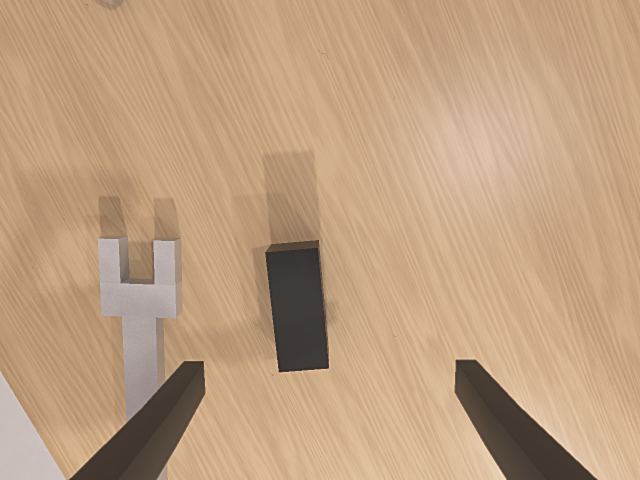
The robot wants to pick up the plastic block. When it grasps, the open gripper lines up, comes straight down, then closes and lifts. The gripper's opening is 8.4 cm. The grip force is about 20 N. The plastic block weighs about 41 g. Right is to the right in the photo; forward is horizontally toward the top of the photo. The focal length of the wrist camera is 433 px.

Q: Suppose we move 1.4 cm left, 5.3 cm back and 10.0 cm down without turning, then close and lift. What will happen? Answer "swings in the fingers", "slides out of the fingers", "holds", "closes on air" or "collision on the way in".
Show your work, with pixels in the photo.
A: Open fingertips: [232, 380] and [375, 379]
Their height above the table: 0.8 cm
Way in: clear.
Between the pads: nothing. They close 0.7 cm to the side of it.
Answer: closes on air
